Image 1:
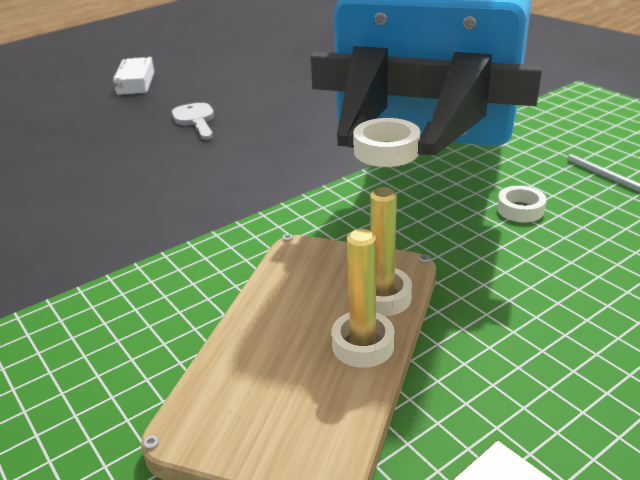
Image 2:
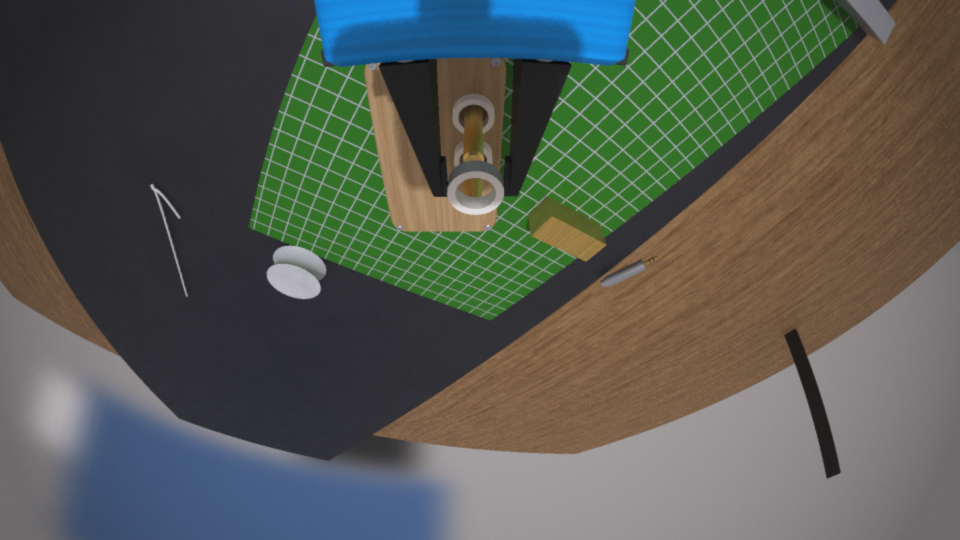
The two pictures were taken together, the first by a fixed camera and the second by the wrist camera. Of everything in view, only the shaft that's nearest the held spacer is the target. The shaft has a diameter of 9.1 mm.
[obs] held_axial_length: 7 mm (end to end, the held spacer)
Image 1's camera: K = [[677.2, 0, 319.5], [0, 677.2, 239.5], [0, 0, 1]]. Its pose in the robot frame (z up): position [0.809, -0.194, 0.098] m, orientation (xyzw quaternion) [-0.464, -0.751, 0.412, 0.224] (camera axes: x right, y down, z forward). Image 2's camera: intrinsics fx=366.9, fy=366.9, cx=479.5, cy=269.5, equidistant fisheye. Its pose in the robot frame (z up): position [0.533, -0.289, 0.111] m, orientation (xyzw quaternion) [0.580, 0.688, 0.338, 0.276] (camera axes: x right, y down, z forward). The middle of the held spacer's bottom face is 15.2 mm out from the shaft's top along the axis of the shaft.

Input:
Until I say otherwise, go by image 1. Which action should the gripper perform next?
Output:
It's lined up and straight, so push it straight on.
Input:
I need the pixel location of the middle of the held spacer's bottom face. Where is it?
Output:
[386, 152]
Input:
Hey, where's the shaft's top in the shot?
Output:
[383, 191]
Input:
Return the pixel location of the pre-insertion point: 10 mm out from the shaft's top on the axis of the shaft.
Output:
[383, 166]
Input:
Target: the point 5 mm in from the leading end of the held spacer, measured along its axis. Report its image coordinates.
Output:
[386, 138]
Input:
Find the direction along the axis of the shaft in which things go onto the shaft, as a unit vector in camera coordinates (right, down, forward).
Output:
[0.05, 0.83, 0.56]
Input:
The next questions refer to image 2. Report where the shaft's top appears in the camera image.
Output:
[473, 161]
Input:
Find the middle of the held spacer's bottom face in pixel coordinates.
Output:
[475, 182]
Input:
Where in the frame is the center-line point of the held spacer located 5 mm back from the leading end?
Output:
[475, 190]
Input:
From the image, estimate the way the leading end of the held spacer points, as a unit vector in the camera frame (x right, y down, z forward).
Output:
[-0.01, -0.79, 0.62]
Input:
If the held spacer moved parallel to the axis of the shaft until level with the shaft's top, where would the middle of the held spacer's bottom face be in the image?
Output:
[475, 160]
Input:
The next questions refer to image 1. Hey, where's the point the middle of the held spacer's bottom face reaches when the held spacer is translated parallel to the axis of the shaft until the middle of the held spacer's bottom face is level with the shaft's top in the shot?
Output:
[386, 191]
